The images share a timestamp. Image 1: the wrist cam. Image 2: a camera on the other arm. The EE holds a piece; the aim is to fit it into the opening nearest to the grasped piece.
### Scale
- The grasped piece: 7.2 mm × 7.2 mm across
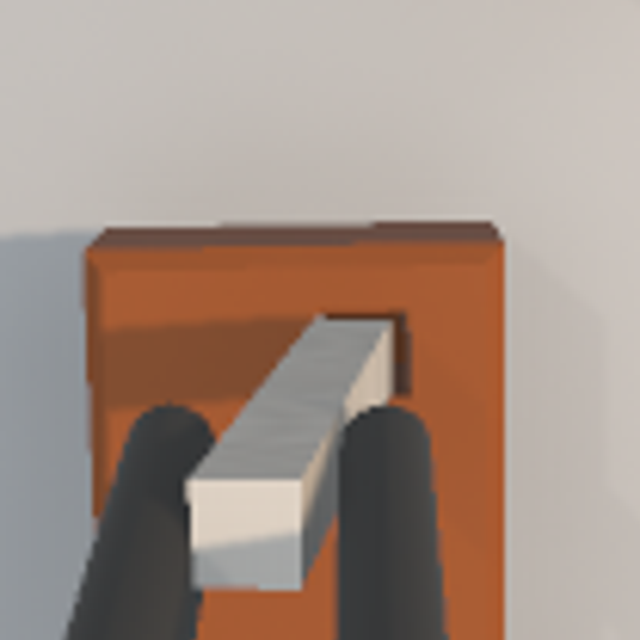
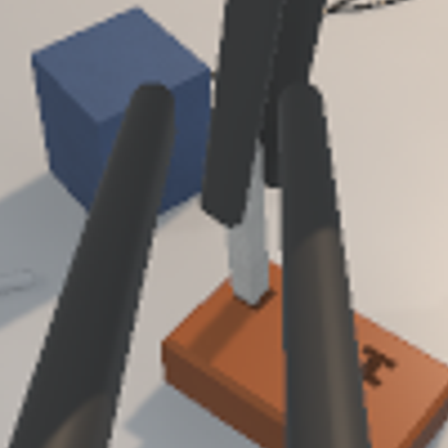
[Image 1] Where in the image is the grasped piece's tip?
(352, 356)
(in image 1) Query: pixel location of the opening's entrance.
(365, 355)
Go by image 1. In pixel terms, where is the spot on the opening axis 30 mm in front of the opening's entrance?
(365, 417)
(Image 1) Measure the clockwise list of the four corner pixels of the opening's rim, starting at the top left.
(321, 313), (407, 312), (408, 396), (323, 398)
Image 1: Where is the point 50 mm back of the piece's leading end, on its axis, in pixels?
(280, 476)
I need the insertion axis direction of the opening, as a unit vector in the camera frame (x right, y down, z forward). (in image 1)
[0.00, -0.24, 0.97]
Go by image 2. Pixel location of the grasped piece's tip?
(251, 289)
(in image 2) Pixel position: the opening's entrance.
(255, 294)
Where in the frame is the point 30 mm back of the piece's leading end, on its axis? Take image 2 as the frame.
(245, 221)
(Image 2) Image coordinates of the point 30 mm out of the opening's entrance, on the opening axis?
(256, 220)
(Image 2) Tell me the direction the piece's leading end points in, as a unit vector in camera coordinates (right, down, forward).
[0.04, 0.67, 0.74]
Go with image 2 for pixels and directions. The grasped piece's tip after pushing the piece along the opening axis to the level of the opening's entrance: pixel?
(251, 296)
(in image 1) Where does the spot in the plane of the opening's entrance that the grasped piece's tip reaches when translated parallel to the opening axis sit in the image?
(353, 350)
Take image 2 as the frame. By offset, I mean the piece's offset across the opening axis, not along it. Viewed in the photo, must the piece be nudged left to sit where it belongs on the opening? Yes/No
No
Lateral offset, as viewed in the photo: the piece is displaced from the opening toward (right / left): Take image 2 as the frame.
Left
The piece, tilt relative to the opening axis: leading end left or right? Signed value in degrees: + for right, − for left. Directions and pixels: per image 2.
3
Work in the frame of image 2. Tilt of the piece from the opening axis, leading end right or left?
Right
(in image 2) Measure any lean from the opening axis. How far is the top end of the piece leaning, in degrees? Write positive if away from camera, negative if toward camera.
-5°
